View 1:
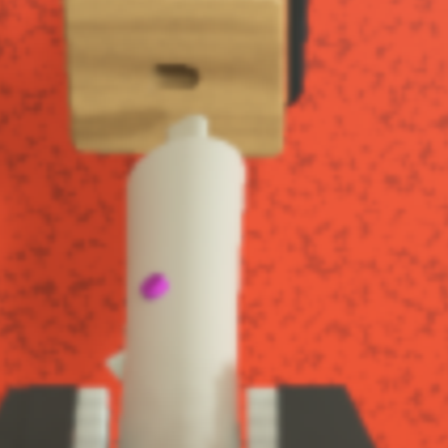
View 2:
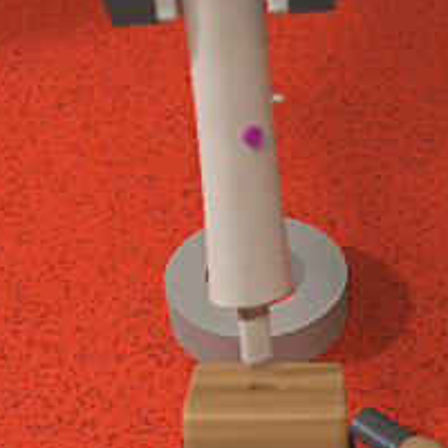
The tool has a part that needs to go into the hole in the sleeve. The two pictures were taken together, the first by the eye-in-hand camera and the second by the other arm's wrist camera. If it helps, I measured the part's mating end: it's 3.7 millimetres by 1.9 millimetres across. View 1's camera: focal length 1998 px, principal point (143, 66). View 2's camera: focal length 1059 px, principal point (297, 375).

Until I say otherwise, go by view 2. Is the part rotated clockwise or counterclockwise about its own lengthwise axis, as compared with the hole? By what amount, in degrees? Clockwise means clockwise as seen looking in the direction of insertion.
Counterclockwise, 31°
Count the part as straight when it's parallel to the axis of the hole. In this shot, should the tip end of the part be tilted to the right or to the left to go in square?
It should be tilted to the left.
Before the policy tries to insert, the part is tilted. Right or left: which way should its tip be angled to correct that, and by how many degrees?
Left, 4 degrees
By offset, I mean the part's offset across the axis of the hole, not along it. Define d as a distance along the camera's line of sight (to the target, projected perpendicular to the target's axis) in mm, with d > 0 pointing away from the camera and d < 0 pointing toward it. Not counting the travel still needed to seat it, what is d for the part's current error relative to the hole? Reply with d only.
4
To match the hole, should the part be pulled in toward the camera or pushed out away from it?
Pulled in
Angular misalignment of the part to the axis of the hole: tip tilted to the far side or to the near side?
Far side
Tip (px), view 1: (186, 128)
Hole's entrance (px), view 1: (174, 77)
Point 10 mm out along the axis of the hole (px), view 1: (162, 149)
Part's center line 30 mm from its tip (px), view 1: (180, 358)
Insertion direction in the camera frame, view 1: [0.10, -0.54, 0.83]
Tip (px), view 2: (257, 358)
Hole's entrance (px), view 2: (267, 386)
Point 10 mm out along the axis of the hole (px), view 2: (266, 301)
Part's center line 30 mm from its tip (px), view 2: (232, 91)
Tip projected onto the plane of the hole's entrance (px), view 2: (258, 374)
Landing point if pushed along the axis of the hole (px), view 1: (188, 114)
